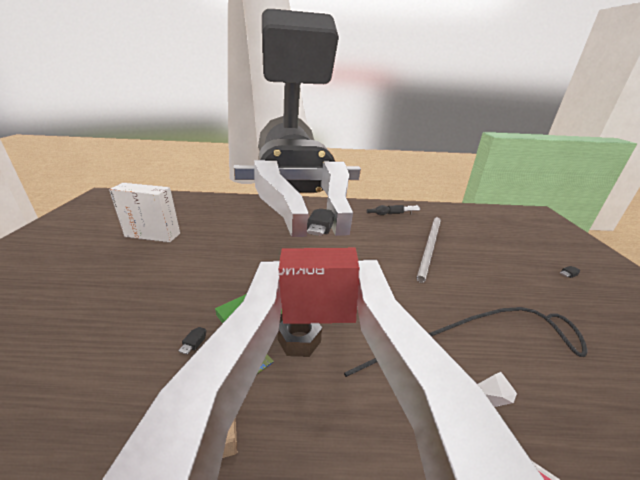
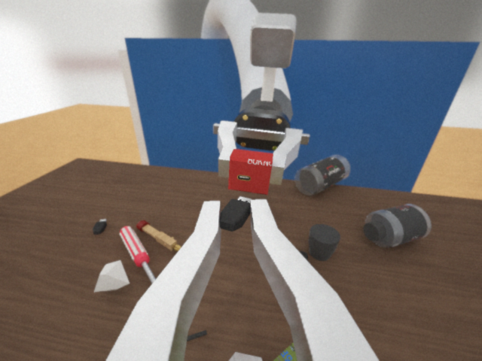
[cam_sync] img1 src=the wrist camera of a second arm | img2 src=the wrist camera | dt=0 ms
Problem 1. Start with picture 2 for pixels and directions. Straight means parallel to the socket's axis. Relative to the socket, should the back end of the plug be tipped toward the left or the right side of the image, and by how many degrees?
Toward the right side, 13 degrees
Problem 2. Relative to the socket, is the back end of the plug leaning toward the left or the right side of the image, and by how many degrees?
Toward the left side, 13 degrees
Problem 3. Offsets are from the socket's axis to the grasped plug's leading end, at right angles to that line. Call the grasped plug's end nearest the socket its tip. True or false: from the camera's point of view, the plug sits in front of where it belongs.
True
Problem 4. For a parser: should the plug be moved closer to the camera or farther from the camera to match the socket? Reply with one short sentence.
It should be moved farther from the camera.
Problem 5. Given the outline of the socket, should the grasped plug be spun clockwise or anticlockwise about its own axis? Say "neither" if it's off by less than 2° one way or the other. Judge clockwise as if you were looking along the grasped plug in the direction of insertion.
clockwise
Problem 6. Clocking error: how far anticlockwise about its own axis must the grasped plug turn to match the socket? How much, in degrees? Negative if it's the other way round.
-5
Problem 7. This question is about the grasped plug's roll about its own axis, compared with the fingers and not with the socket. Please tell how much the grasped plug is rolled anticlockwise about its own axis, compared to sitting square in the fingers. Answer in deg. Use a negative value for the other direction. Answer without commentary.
0
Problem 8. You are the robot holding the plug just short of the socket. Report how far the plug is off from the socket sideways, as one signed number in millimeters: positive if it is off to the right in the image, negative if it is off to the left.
+4.7 mm
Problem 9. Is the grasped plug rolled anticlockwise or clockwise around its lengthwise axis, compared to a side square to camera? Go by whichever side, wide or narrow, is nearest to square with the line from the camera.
anticlockwise
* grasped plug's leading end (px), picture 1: (314, 233)
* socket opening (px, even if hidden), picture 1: (327, 274)
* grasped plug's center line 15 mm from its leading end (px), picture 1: (321, 220)
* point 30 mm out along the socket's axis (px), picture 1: (325, 240)
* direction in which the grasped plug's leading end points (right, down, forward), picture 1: [-0.23, 0.48, -0.84]
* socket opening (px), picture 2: (243, 177)
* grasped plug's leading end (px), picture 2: (245, 199)
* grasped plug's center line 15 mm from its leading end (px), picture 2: (235, 214)
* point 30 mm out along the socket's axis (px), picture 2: (236, 202)
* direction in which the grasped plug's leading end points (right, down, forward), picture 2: [0.39, -0.46, 0.80]
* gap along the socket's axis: 30.8 mm
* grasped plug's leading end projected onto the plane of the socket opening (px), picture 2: (251, 174)
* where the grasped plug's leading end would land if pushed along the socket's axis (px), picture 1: (314, 267)
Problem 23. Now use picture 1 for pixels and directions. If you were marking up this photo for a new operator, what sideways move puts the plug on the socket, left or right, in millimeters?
Right, 5.3 mm
